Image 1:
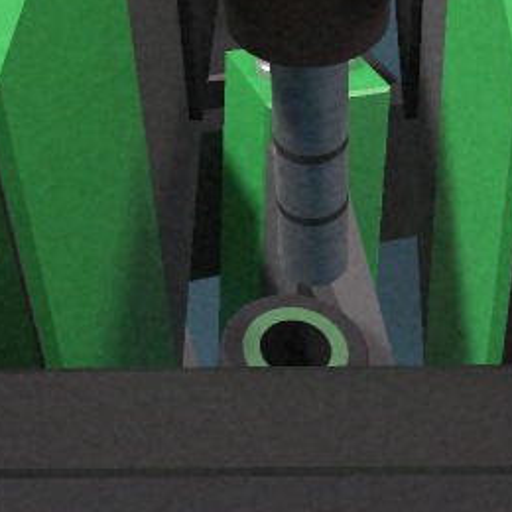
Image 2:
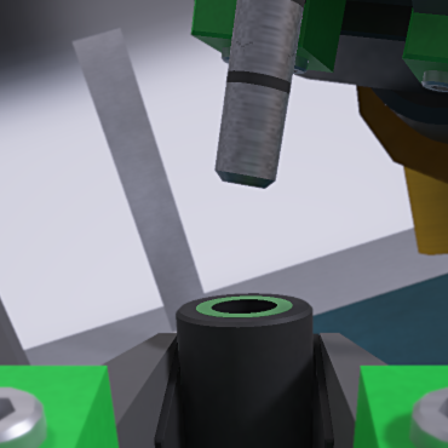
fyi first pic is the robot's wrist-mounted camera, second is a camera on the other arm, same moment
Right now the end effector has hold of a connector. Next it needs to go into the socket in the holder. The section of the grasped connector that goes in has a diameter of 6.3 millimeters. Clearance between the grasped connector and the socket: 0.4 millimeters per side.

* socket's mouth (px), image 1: (295, 348)
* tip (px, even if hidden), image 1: (314, 264)
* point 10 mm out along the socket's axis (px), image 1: (309, 272)
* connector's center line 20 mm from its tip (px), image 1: (310, 106)
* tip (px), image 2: (243, 185)
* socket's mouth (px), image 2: (244, 306)
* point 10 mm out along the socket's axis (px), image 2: (240, 209)
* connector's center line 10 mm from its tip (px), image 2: (259, 78)
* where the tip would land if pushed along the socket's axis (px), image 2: (248, 303)
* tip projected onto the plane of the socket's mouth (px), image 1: (296, 359)
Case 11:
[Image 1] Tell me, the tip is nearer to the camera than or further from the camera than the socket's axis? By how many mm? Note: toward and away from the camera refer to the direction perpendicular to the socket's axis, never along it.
nearer, 1.3 mm
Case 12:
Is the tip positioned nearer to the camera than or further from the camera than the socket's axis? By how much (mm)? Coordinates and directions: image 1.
nearer, 1.3 mm
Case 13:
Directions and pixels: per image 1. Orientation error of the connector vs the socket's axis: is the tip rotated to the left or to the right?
right
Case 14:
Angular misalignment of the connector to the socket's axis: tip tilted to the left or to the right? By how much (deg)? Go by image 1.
right, 8°
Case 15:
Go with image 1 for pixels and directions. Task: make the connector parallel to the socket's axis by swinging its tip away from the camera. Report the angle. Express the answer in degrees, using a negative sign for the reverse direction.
-9
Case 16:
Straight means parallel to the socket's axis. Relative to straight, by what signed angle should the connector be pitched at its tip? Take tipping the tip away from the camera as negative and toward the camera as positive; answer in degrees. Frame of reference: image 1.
+9°
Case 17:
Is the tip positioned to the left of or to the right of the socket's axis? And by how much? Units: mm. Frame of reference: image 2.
right, 0.4 mm
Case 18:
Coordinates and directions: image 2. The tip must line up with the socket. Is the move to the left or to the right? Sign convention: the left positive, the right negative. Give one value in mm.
0.4
